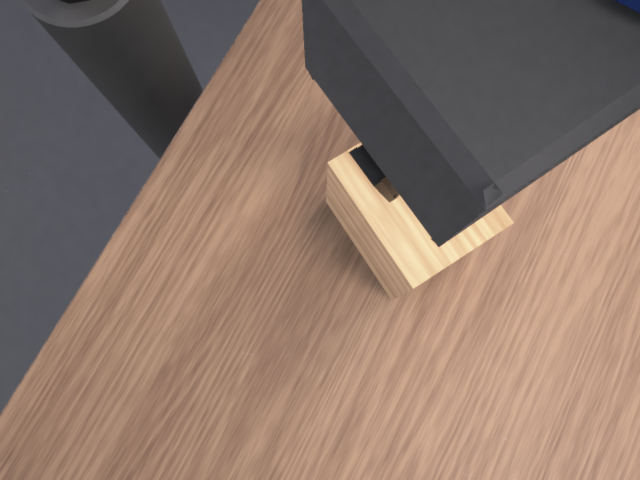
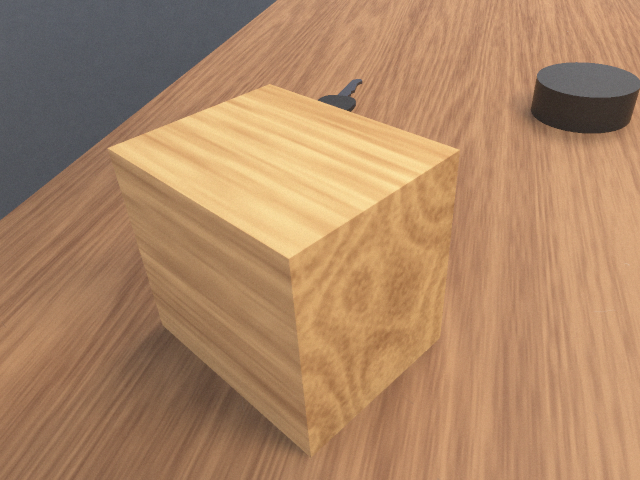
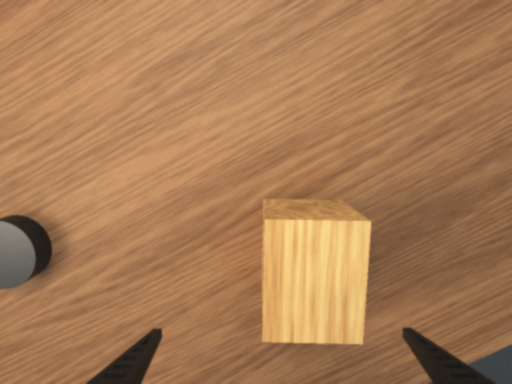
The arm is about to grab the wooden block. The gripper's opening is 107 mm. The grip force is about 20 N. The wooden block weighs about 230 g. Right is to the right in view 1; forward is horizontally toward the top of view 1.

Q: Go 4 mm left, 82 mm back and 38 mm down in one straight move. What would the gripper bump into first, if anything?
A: Nothing
